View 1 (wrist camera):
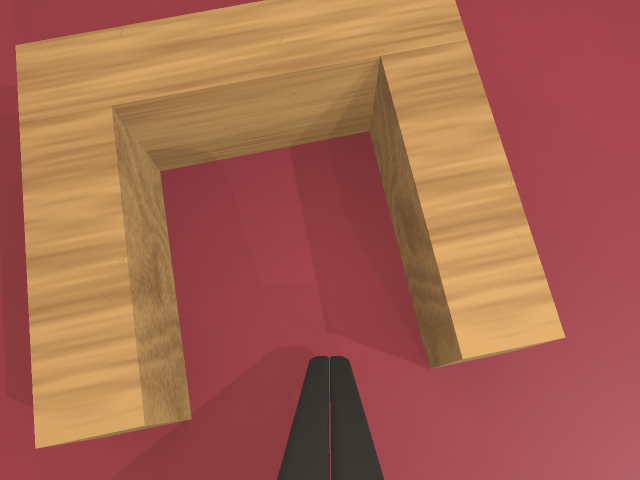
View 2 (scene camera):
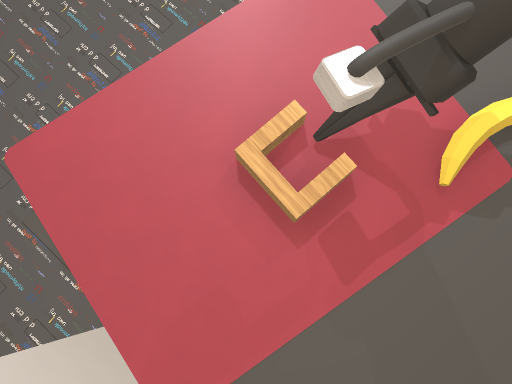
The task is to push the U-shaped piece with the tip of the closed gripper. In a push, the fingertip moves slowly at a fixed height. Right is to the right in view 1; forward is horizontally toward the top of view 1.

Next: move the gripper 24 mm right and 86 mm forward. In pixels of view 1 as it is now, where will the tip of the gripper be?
(418, 37)

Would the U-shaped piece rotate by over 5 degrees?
Yes.

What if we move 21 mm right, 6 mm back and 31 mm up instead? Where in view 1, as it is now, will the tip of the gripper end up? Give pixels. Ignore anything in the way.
(459, 397)

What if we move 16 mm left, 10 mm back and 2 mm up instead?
(254, 414)

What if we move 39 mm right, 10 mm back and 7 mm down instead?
(500, 413)
